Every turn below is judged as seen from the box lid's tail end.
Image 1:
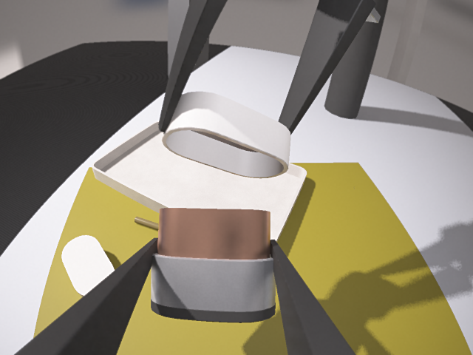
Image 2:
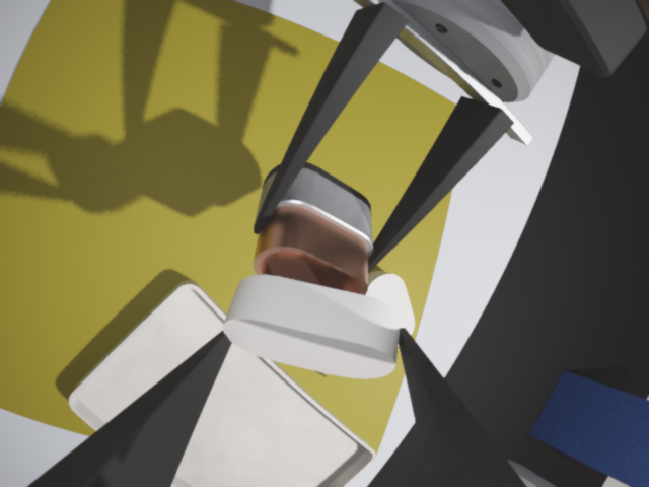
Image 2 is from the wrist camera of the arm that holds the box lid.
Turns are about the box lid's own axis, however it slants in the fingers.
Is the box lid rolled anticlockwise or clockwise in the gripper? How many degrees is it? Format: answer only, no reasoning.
8.6 degrees clockwise
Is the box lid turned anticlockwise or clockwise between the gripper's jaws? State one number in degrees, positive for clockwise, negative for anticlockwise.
8.6
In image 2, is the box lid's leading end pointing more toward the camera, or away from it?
away
